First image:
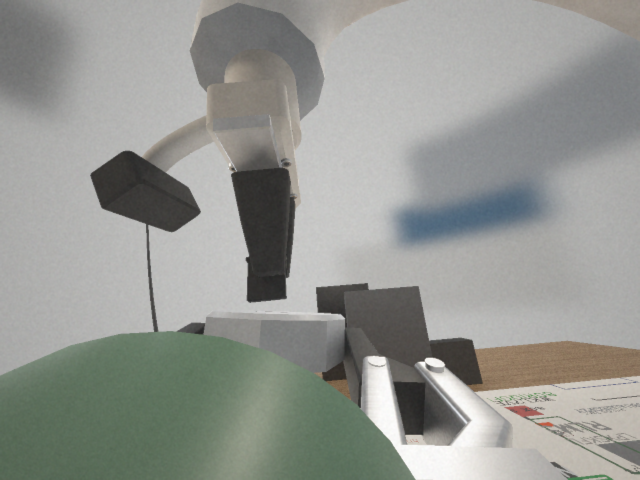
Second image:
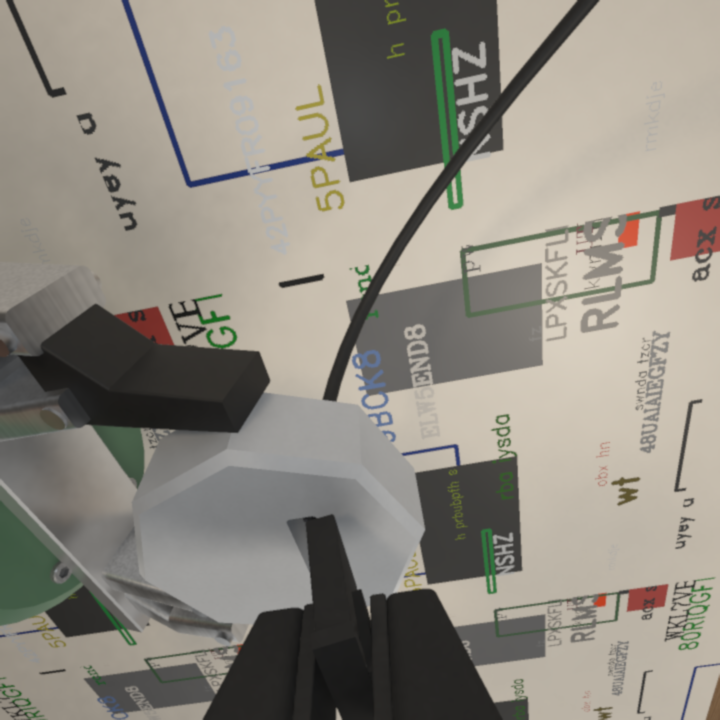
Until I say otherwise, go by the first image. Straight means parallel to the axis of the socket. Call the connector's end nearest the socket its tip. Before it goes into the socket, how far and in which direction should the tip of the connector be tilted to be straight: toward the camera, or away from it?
10° away from the camera

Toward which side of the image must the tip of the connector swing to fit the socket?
Left

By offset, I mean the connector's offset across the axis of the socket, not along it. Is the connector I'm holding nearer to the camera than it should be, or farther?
It's farther than it should be.

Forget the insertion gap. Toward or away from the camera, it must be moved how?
Toward the camera

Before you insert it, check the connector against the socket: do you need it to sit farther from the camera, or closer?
Closer

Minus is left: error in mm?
-3.9 mm

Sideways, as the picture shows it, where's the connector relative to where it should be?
Too far left
